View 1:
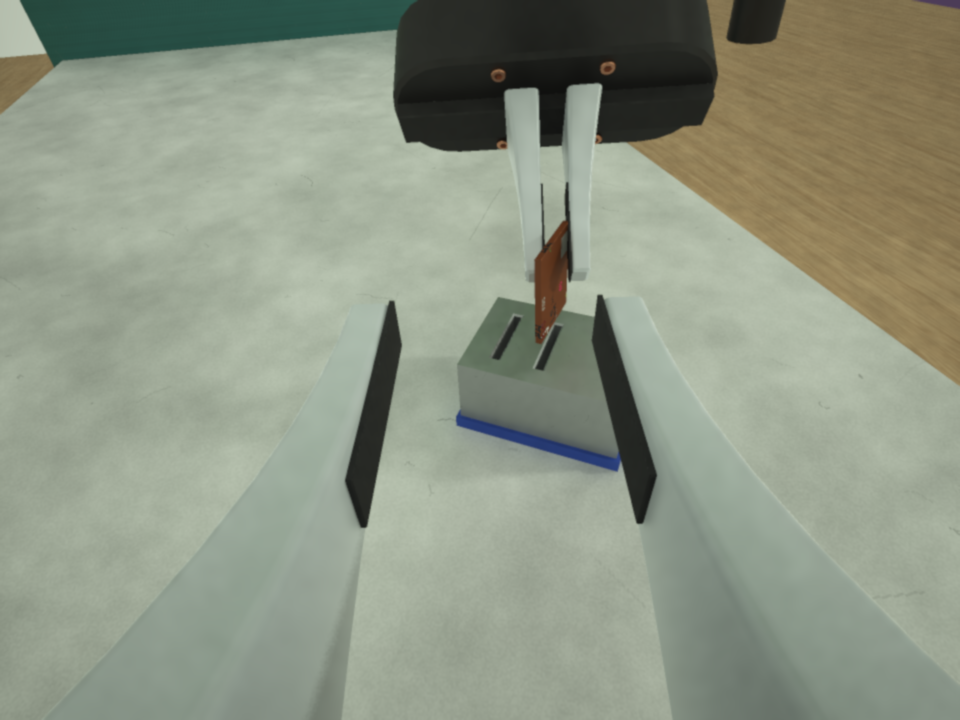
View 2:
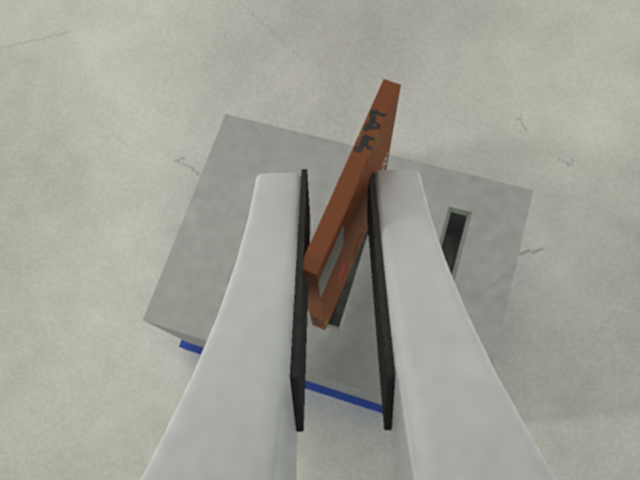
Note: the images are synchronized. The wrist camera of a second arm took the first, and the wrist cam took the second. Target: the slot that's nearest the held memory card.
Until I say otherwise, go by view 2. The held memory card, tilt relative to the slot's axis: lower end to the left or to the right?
left
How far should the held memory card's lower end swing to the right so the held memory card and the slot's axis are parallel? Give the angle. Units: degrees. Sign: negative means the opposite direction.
3
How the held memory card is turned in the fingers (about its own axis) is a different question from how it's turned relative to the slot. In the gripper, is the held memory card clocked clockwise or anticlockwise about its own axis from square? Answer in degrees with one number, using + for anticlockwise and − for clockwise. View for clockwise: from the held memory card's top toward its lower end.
-24
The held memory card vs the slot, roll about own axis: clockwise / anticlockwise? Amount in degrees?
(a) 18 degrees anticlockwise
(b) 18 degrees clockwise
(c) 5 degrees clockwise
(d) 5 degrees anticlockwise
c
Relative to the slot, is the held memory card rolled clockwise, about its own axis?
yes
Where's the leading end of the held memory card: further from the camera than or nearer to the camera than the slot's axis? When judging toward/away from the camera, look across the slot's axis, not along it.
nearer
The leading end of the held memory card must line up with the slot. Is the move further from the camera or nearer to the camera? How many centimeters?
further, 0.3 cm
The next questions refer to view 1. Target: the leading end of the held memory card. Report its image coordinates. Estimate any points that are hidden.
[551, 322]
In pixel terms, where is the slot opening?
[549, 345]
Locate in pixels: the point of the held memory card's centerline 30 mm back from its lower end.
[552, 244]
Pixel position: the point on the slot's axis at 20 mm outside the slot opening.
[553, 298]
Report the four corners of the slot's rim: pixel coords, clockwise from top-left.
[554, 323], [562, 325], [543, 369], [534, 367]
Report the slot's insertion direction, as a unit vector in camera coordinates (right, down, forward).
[0.03, 0.73, 0.68]
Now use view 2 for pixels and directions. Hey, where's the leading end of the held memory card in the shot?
[348, 257]
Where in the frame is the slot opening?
[352, 254]
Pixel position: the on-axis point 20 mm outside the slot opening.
[347, 214]
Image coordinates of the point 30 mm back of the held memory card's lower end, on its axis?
[351, 179]
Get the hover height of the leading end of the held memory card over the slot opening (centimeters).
0.8 cm
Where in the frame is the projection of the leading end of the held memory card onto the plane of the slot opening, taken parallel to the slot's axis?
[350, 270]
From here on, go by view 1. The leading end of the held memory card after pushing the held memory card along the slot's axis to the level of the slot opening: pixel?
[549, 340]
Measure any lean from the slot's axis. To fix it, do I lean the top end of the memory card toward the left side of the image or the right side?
Right side
